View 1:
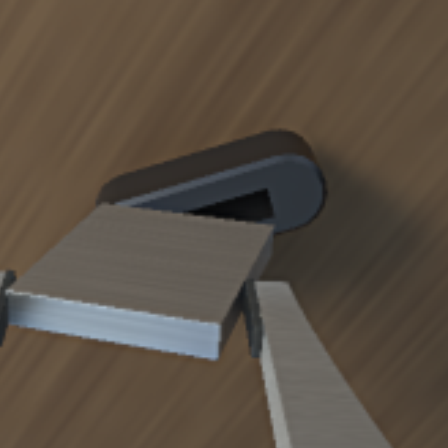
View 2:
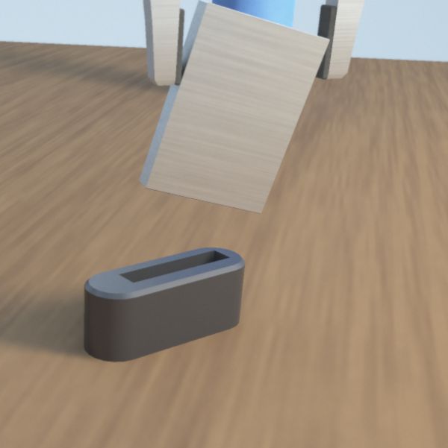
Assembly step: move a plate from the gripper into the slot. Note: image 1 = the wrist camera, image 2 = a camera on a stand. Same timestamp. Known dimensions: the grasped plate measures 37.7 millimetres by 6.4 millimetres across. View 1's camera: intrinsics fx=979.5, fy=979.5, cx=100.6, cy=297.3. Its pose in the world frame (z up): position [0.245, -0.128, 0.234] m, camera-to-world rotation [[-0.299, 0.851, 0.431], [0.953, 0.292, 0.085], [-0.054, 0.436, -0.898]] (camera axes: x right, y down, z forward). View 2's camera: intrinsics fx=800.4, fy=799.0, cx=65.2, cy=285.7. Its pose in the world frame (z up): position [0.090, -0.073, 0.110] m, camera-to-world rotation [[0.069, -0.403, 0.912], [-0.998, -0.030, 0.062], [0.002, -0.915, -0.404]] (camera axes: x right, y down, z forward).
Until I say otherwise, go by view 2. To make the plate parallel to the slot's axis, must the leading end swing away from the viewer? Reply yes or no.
Yes

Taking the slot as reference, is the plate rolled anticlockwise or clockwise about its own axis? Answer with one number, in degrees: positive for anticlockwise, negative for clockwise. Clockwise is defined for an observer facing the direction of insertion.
-19

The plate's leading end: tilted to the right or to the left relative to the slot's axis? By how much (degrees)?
15° left

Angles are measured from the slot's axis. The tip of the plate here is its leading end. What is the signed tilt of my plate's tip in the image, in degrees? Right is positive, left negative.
-15°

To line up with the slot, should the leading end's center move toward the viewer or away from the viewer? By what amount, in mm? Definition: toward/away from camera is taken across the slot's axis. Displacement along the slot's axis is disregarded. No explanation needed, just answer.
7.4 mm away

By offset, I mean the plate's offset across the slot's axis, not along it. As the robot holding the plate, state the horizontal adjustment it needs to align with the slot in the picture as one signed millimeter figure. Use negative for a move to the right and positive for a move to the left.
+6.0 mm

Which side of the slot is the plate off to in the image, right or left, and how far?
Right, 6.0 mm
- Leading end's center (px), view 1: (185, 228)
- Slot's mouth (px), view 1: (192, 225)
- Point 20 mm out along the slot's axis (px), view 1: (195, 258)
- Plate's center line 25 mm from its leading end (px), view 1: (152, 269)
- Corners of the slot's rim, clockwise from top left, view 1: (110, 233), (267, 188), (275, 216), (120, 260)
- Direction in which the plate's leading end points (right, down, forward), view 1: [0.32, -0.38, 0.87]
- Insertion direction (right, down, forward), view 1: [0.05, -0.44, 0.90]
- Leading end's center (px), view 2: (200, 197)
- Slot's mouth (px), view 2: (175, 265)
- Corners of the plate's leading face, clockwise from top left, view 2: (138, 181), (251, 206), (260, 214), (145, 188)
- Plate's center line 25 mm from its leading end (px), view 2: (230, 115)
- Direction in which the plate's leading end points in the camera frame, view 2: [-0.27, 0.89, 0.37]
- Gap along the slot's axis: 24.9 mm
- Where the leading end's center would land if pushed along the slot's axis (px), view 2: (194, 276)
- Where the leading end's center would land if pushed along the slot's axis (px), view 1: (182, 189)
